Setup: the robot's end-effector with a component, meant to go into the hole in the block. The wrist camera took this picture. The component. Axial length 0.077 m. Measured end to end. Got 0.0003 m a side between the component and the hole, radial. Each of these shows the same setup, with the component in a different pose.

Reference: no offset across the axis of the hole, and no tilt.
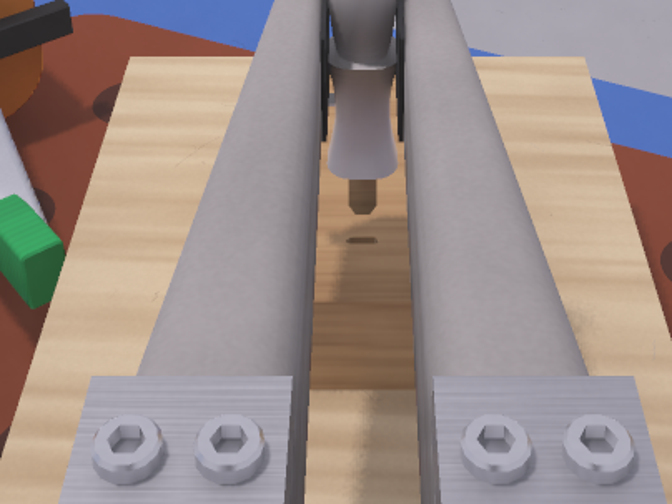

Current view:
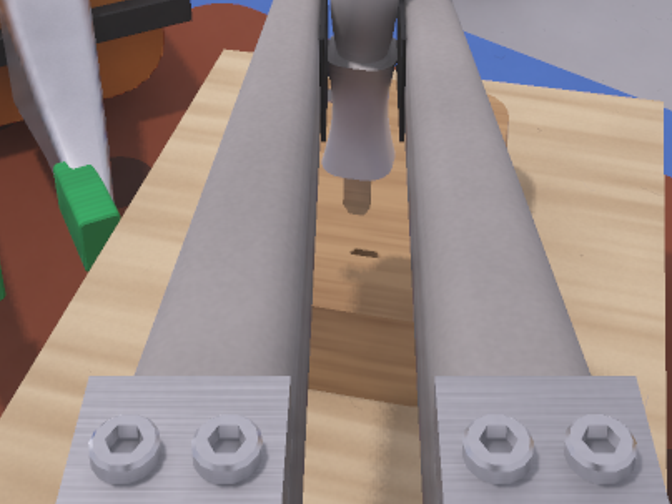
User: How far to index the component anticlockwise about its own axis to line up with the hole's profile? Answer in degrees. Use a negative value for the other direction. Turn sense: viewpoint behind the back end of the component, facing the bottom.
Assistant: -2
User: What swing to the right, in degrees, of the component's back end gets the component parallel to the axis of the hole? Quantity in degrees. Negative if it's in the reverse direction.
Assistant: -2
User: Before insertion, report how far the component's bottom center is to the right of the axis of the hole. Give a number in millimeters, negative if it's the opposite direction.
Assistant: -1.5
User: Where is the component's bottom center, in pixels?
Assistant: (356, 213)
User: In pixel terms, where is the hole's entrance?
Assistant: (365, 252)

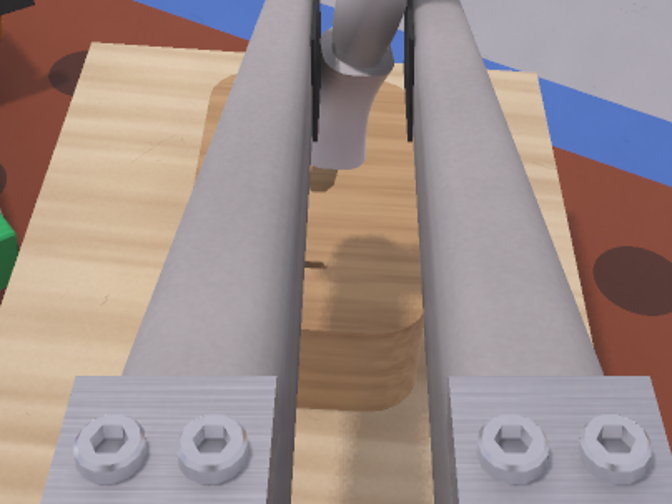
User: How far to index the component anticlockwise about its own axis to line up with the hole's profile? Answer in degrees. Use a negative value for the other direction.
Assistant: -10
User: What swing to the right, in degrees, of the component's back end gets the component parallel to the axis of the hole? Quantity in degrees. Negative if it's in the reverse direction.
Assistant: -8
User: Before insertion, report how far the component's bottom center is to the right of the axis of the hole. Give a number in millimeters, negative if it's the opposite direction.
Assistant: 0.0
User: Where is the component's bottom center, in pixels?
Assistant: (318, 190)
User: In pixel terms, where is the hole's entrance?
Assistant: (311, 264)

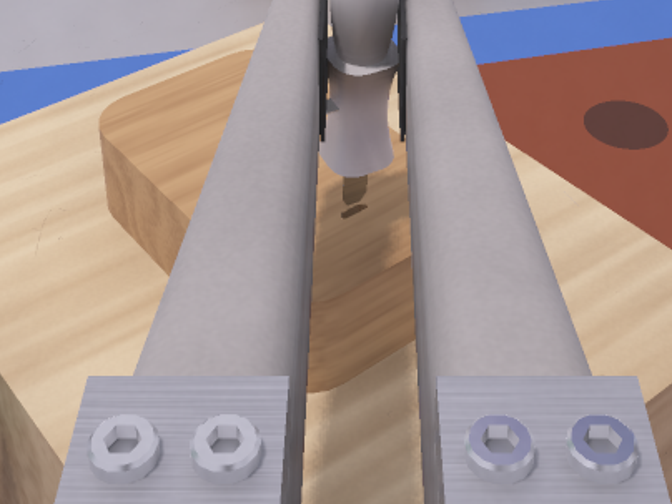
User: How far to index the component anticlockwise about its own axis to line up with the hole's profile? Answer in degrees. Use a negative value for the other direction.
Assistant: 10
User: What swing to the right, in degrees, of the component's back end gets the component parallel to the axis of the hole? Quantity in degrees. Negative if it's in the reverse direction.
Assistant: -3
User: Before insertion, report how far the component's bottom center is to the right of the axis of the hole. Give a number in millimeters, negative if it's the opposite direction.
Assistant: -0.1
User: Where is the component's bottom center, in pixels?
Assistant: (352, 202)
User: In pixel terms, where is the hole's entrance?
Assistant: (353, 210)

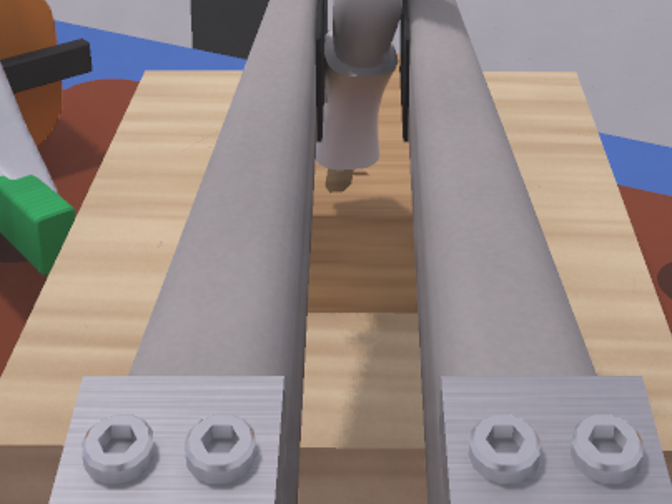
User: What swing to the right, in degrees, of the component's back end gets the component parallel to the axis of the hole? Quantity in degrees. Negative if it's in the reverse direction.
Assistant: -7
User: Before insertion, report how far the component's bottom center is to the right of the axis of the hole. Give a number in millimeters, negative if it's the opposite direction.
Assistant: -3.3
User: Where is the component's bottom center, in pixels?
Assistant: (336, 190)
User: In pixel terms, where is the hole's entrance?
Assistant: (355, 173)

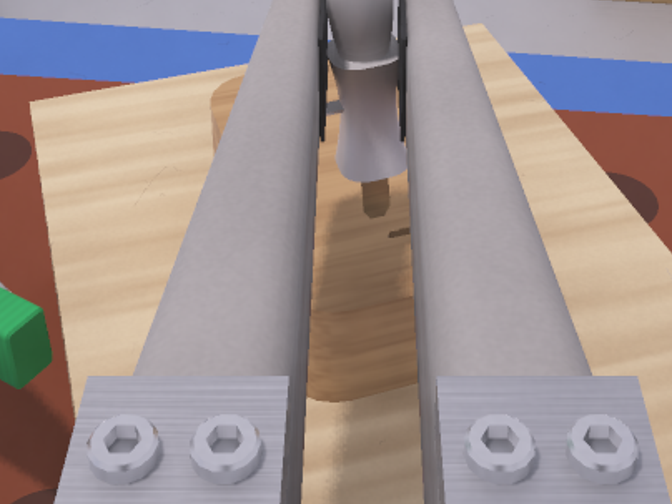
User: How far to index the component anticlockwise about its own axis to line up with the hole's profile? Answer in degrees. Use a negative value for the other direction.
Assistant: 2
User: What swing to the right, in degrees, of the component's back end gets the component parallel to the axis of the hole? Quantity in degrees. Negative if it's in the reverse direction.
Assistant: 4
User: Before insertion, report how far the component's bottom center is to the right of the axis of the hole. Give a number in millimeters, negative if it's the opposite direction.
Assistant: -4.2
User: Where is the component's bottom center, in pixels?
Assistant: (376, 216)
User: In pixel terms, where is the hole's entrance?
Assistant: (402, 231)
